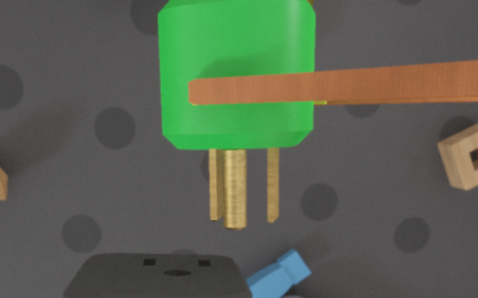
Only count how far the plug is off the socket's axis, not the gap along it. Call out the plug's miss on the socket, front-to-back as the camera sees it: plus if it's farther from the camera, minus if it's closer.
-2 mm
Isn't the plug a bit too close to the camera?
Yes
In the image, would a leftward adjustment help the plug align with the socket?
Yes
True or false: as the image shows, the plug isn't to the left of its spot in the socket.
True
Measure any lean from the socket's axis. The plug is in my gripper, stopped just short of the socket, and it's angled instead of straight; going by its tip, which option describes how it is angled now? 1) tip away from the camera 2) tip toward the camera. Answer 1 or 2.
1
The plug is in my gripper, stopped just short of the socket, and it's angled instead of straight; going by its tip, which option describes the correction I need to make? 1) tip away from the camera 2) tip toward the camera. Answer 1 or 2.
2
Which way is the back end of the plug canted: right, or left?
It's canted left.
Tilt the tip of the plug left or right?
Left
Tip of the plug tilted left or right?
Right
